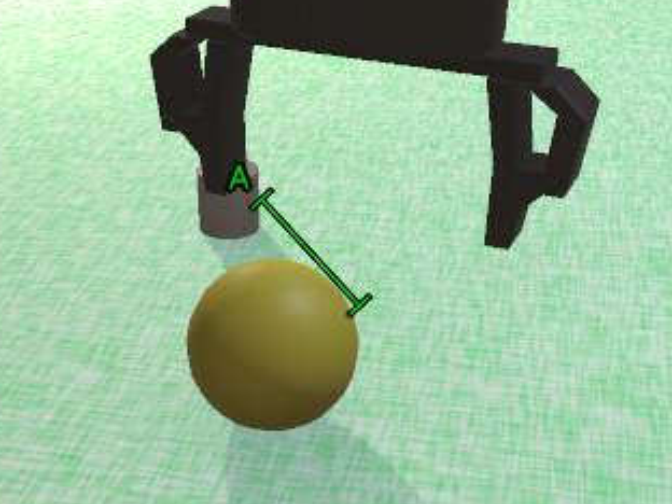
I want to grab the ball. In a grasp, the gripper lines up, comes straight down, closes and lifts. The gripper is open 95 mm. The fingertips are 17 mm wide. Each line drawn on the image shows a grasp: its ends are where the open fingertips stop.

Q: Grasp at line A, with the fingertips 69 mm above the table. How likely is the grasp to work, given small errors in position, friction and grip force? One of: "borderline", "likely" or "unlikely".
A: unlikely
